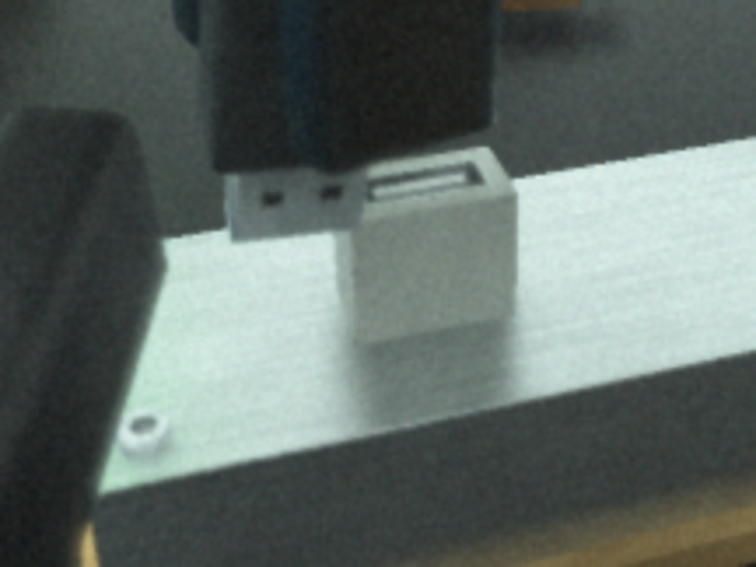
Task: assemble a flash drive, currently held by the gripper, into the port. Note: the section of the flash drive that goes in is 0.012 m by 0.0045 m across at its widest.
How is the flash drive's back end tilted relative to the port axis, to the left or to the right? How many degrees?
8 deg right
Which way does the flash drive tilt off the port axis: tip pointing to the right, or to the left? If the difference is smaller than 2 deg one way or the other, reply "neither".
Left
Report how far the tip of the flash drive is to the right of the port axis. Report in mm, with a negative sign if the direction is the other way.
-12.5
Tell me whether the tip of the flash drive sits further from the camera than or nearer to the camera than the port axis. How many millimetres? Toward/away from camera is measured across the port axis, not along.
8.9 mm nearer
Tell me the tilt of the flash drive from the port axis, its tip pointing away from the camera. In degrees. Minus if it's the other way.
16
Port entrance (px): (422, 182)
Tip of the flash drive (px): (292, 219)
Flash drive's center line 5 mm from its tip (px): (296, 182)
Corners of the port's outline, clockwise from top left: (357, 180), (473, 160), (487, 184), (368, 205)
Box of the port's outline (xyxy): [357, 160, 487, 205]
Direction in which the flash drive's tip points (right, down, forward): [-0.14, 0.75, 0.64]
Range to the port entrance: 12.1 cm
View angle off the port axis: 58 deg
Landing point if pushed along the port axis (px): (294, 241)
